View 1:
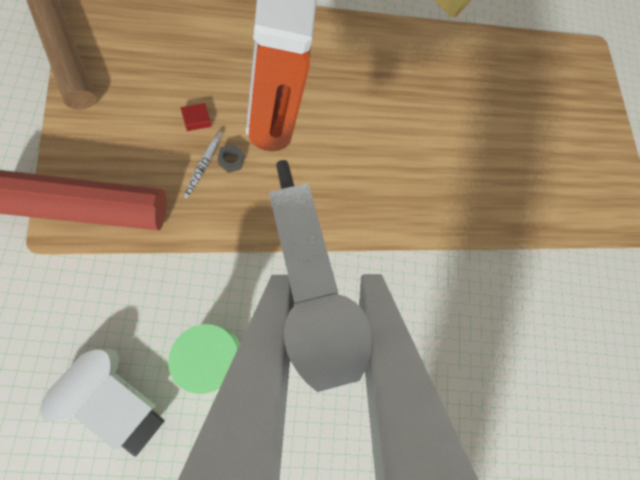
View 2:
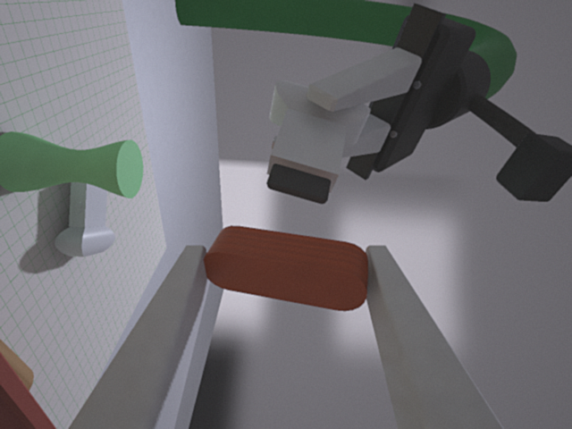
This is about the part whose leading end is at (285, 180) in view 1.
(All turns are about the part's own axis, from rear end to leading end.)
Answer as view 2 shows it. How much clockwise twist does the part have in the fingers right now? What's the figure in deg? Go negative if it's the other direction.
-1
